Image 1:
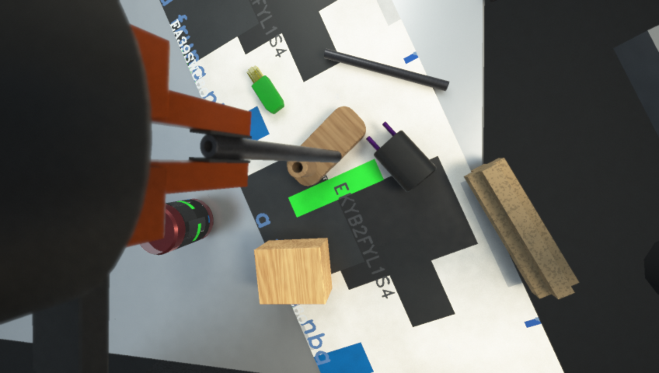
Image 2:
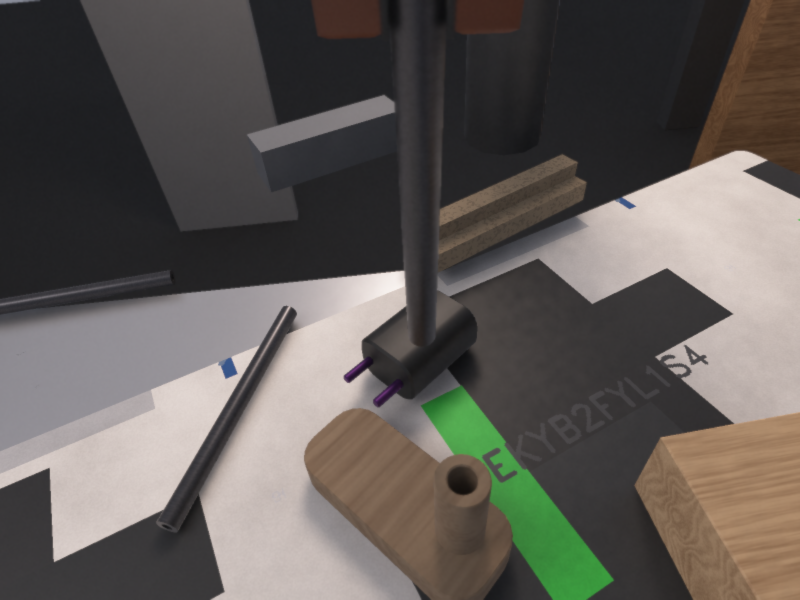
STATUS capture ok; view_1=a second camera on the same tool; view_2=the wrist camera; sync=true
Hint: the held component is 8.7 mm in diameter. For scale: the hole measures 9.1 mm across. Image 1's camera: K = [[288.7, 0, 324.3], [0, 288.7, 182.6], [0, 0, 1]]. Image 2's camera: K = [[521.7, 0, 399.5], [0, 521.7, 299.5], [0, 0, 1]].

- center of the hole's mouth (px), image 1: (297, 167)
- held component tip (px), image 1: (336, 156)
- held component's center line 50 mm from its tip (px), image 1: (301, 153)
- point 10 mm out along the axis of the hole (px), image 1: (293, 167)
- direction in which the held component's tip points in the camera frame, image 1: [0.43, -0.05, 0.90]
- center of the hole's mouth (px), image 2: (462, 479)
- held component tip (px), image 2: (421, 334)
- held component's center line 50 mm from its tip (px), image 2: (420, 232)
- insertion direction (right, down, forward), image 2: [0.06, 0.72, 0.70]
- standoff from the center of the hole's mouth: 24.9 mm
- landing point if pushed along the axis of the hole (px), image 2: (423, 382)
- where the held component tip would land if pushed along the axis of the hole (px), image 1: (341, 157)
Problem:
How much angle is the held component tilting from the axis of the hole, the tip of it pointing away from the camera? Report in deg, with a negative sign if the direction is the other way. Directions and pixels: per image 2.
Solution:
13
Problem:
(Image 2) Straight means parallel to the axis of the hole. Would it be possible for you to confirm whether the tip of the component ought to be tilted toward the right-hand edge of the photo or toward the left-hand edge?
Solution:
It ought to be tilted toward the right-hand edge.
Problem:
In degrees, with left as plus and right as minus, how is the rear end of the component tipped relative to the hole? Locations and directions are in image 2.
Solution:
-2°
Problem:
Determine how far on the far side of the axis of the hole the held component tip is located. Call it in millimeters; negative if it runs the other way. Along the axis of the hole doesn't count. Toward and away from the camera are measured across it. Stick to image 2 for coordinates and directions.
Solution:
35.5
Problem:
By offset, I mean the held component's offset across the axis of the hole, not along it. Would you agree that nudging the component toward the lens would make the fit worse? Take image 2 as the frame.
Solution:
No
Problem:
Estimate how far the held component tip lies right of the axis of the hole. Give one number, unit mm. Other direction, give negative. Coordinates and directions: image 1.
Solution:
36.7
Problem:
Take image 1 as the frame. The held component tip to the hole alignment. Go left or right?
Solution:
left
